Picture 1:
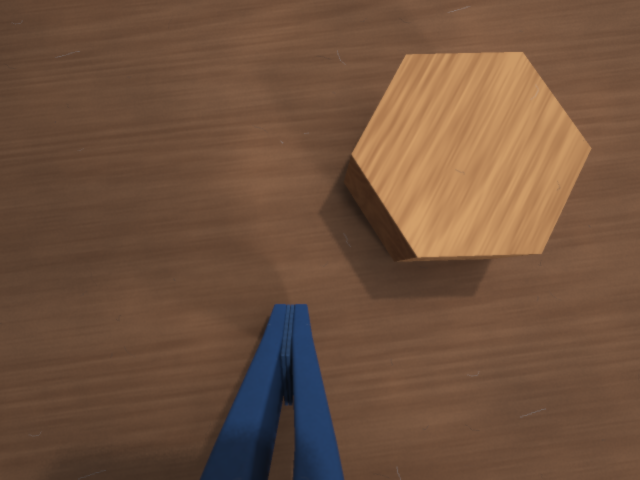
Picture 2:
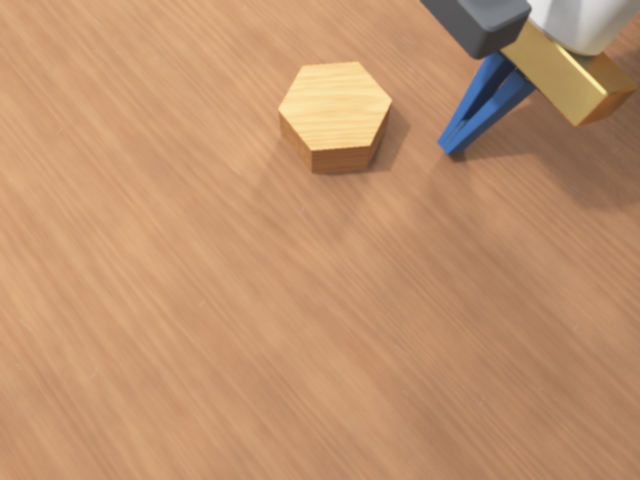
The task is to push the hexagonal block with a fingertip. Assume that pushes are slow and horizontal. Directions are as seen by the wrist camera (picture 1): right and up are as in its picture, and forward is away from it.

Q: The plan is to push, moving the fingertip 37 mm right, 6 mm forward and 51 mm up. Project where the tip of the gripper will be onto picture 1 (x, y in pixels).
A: (384, 196)

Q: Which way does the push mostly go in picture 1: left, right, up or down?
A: up

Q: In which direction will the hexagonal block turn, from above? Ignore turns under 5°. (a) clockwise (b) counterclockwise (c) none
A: a

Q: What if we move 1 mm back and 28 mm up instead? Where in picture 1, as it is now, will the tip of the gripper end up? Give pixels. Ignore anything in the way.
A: (291, 255)
